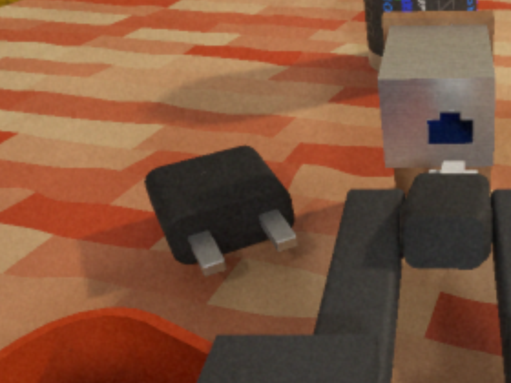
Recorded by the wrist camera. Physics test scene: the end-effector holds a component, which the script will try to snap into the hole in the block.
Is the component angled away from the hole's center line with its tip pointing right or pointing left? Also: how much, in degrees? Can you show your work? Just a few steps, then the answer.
Tip at (453, 183)
30 mm back along its center line: (448, 216)
If it were straight, that would be at (454, 258)
The difference has a component of 6.1 px left
At about 4.94 px/mm, that's 6.1 / 4.94 = 1.2 mm
Its tail end leans asin(1.2 / 30) = 2° that way, so its tip points right
Final answer: Right, 2°

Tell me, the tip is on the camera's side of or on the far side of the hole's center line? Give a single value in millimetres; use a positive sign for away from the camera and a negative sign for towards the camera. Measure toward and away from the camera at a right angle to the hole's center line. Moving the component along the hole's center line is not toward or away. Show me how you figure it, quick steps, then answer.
Tip at (453, 183), hole at (450, 131)
Gap along the axis ≈ 23.5 mm
Pushed straight in, it lands at (452, 139)
Its miss has a component of 7.6 px away from the camera
Scale that way ≈ 3.3 px/mm
Offset = 7.6 / 3.3 = 2.3 mm
Final answer: 2.3

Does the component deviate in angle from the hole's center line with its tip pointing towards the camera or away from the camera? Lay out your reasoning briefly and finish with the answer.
If it were straight, the component would be seen about 31° from end-on
It's seen about 13° from end-on
Its tail end leans 31 - 13 = 18° towards the camera, so its tip points away from the camera
Final answer: Away

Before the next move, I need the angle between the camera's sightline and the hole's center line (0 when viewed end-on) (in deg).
26°

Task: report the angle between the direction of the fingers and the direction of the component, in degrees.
18°
